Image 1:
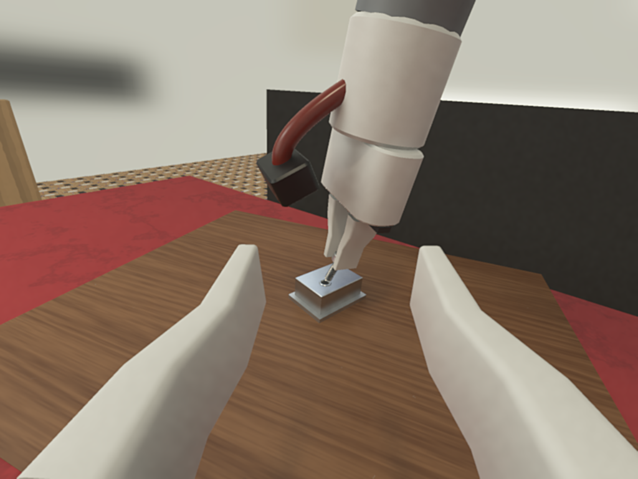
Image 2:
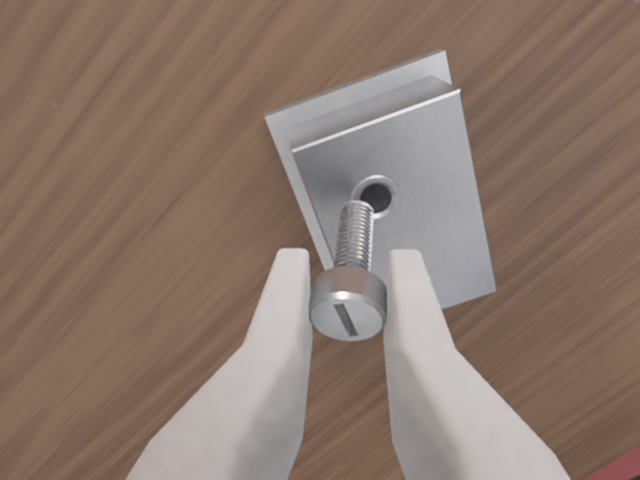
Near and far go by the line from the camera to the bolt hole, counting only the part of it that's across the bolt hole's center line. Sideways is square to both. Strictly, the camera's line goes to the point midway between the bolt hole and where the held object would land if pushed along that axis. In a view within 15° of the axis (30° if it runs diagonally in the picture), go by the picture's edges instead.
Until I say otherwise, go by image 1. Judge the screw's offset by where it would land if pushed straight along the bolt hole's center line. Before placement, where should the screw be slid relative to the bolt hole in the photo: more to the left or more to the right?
It should be slid more to the left.
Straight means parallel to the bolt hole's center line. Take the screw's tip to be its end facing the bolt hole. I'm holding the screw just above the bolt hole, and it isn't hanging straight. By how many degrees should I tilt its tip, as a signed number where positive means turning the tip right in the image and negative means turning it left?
21°
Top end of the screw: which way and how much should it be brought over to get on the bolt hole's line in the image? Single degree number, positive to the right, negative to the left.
-21°
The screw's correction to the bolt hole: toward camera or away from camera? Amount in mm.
Away from camera, 5.7 mm.
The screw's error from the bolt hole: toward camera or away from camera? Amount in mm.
Toward camera, 5.7 mm.
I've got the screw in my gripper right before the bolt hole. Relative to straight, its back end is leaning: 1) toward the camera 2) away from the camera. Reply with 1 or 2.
1
